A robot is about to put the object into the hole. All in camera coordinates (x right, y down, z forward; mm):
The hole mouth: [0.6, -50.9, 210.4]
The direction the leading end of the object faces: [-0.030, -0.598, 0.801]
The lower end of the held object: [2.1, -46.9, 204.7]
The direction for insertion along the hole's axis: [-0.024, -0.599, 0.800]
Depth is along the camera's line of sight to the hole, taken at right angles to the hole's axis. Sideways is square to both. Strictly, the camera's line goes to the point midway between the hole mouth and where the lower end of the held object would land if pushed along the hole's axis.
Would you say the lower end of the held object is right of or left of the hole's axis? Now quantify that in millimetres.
right, 1.4 mm

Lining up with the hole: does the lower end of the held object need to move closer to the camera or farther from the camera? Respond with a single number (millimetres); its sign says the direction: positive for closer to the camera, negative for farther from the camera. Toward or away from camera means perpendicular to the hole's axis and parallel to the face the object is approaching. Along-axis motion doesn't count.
-0.2

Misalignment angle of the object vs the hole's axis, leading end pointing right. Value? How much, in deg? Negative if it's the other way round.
0
